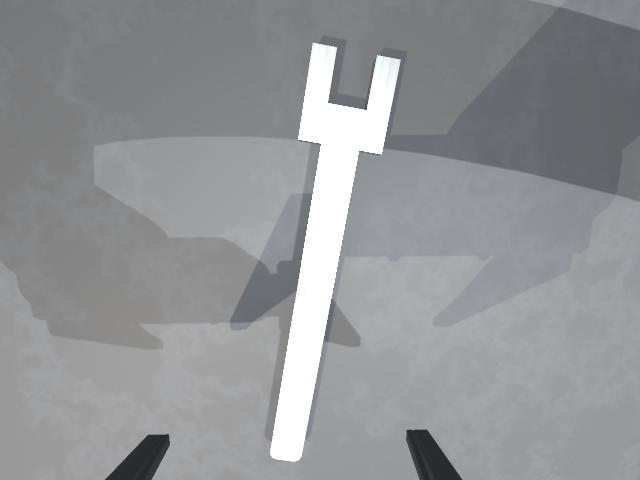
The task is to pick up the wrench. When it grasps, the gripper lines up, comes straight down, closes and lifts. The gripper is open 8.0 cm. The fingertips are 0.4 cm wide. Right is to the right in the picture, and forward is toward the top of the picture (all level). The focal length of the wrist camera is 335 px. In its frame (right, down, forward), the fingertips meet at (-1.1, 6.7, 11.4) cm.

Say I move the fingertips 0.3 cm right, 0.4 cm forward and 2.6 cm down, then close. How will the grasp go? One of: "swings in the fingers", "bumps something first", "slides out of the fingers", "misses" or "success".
misses
